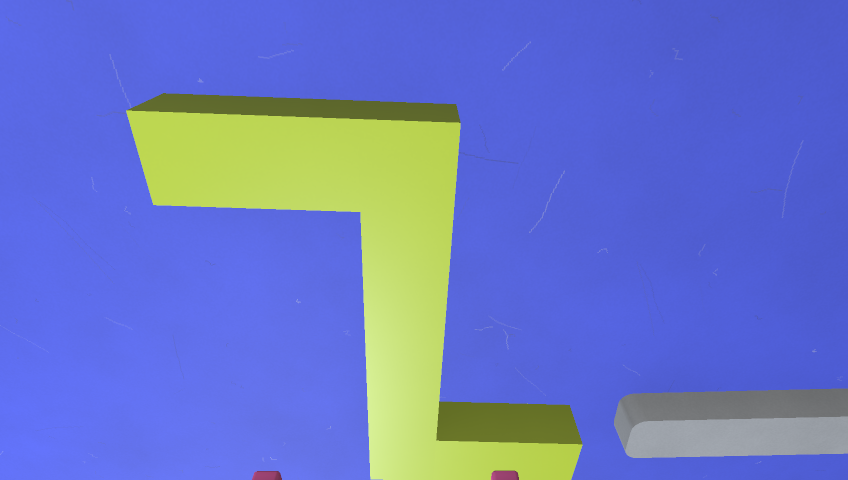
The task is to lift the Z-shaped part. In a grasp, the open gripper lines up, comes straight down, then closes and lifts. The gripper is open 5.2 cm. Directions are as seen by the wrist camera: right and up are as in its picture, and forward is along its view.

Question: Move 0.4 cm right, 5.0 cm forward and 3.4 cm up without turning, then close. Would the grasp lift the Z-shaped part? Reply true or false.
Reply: true

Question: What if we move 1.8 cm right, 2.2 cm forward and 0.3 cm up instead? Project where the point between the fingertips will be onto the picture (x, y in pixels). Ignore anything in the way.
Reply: [453, 431]

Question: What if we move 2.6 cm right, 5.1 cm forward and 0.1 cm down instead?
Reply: [470, 409]

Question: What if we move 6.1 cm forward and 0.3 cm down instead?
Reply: [399, 403]

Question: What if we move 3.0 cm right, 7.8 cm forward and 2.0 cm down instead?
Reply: [473, 428]
